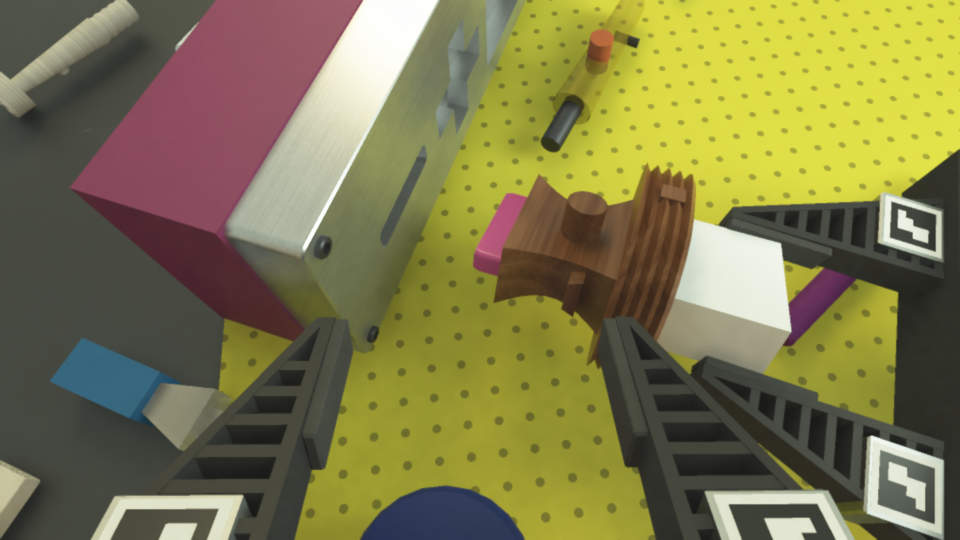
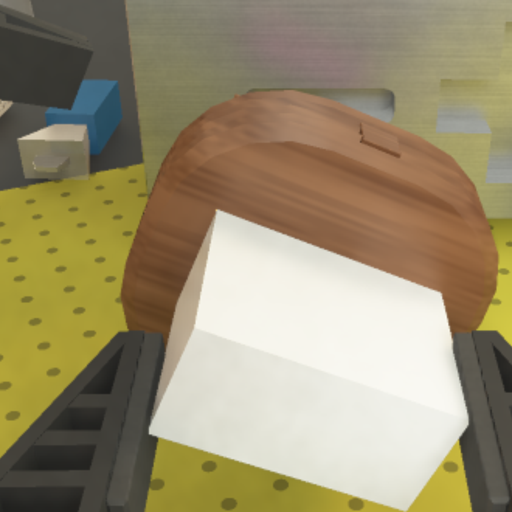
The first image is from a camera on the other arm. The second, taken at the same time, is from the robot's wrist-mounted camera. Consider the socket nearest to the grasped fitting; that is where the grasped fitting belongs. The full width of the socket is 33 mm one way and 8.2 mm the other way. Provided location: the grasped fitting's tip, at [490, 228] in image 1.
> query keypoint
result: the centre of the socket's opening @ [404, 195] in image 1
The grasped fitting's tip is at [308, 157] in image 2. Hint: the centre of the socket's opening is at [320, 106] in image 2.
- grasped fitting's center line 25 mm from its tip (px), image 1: [579, 253]
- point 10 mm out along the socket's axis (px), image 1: [437, 204]
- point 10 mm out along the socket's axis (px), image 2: [320, 124]
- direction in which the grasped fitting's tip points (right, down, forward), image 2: [-0.02, -0.53, 0.85]
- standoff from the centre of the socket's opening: 26.6 mm
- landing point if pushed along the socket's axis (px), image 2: [308, 106]
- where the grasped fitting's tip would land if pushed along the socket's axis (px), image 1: [401, 202]

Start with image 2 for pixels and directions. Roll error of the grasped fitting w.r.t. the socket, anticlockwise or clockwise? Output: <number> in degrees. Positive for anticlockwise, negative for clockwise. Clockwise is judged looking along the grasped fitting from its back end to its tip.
-23.5

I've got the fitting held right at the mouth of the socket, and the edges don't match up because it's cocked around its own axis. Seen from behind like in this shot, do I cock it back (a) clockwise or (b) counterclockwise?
b

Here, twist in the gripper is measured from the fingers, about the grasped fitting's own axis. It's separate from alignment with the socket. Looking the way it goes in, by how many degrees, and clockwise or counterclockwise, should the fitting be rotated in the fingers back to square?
It should be rotated 23.5° counterclockwise back to square.

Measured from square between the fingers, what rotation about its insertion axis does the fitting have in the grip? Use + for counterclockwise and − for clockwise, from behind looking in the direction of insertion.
-23.5°

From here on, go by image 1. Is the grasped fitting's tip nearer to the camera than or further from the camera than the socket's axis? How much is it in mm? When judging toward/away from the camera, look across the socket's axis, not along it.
1.2 mm nearer

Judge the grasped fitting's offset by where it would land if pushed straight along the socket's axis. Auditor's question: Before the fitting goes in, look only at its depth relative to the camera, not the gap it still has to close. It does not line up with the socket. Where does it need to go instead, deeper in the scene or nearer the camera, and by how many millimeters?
Deeper in the scene, 1.2 mm
